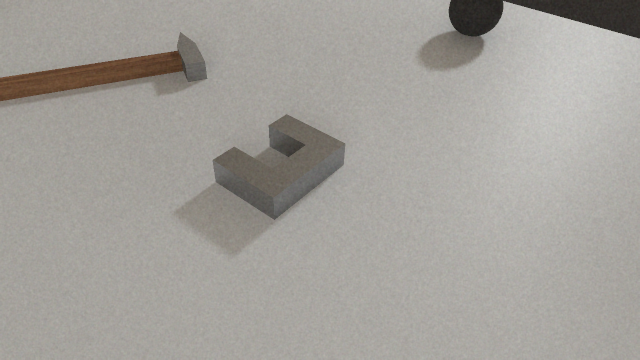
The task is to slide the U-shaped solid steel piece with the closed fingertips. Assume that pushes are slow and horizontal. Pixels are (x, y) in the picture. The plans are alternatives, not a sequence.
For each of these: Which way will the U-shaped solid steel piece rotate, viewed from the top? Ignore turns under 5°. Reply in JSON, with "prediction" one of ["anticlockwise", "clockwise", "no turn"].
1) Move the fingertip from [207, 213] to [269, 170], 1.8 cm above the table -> {"prediction": "no turn"}
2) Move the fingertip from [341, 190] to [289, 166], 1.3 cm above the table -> {"prediction": "no turn"}
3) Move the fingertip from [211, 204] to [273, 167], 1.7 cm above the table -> {"prediction": "no turn"}
